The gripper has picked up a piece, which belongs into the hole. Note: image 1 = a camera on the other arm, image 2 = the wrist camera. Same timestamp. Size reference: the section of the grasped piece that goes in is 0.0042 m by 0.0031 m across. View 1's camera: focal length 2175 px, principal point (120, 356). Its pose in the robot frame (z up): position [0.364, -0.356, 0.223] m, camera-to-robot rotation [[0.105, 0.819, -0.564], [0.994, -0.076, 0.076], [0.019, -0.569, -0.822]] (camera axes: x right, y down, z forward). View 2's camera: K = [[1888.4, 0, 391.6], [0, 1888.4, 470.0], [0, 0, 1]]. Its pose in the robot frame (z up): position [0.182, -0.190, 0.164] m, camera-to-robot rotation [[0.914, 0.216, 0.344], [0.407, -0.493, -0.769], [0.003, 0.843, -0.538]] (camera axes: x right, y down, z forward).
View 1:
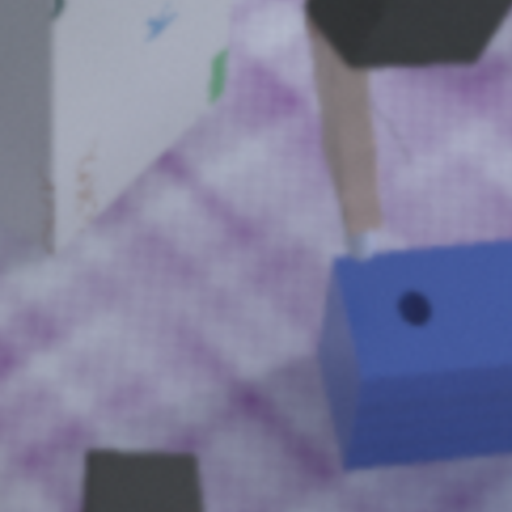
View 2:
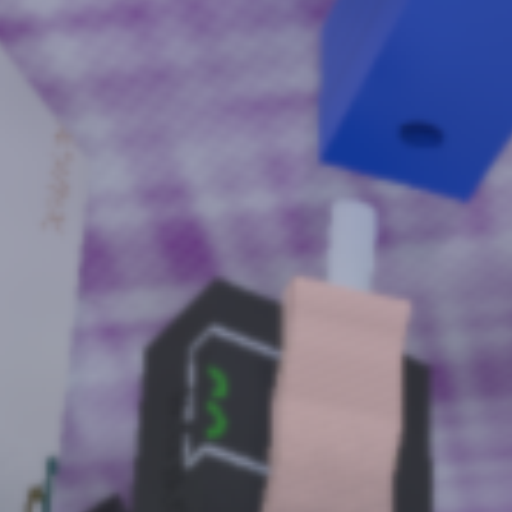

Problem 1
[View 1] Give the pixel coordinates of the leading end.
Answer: (359, 244)
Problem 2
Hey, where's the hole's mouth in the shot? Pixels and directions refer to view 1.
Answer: (414, 308)
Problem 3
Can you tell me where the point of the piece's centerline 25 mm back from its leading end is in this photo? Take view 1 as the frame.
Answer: (341, 83)
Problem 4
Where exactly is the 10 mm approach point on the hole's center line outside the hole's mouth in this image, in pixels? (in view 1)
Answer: (428, 248)
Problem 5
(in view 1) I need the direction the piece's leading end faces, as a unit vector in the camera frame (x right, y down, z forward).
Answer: [0.15, 0.55, 0.82]
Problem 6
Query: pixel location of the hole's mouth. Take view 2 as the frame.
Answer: (421, 135)
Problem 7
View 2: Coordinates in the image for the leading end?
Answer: (355, 209)
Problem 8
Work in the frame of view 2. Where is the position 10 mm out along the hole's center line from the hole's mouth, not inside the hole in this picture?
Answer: (422, 218)
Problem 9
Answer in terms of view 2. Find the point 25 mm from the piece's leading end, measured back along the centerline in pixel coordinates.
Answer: (333, 454)
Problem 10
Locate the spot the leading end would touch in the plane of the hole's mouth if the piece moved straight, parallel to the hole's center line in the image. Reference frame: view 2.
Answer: (355, 161)
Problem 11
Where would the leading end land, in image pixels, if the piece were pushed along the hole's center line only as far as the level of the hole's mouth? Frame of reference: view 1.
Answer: (352, 279)
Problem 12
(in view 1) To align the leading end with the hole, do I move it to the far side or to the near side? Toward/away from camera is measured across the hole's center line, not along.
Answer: near side
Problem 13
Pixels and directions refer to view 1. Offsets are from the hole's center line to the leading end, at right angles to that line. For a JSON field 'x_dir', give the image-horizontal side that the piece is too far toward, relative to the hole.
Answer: left
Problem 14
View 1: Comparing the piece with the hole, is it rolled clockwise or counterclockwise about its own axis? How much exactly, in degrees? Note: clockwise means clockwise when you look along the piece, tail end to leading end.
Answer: Hard to tell from this view: probably between 8° clockwise and 20° counterclockwise. I'd look again from closer, or from another side.
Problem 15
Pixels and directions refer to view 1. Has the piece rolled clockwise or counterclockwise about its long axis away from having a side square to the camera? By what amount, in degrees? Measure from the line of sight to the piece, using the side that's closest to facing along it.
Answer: Hard to tell from this view: somewhere between 18° clockwise and 13° counterclockwise. A closer look or another angle would help.
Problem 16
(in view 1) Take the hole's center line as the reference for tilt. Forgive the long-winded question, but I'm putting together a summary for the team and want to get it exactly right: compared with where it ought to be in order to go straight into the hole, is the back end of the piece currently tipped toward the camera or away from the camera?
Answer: Toward
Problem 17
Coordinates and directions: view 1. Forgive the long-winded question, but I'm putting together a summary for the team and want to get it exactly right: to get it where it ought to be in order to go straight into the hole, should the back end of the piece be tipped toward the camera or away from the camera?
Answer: Away
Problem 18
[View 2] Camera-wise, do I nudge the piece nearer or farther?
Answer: nearer
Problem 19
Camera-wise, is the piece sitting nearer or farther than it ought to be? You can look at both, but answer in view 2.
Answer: farther
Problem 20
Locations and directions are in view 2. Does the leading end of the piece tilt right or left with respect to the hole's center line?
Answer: right
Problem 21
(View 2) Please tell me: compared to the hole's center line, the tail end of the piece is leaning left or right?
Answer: left
